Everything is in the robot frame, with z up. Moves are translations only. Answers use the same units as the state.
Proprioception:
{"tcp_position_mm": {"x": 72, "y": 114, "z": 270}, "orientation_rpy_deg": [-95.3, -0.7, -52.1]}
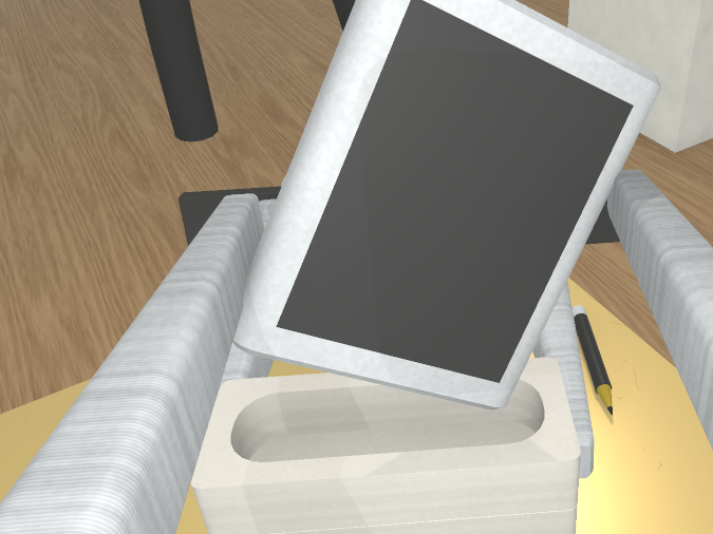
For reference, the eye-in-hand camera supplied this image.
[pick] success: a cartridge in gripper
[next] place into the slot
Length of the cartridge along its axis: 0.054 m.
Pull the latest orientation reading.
[-95.3, -0.7, -52.1]

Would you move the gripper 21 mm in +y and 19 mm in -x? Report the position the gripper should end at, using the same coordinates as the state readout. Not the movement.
{"x": 53, "y": 135, "z": 270}
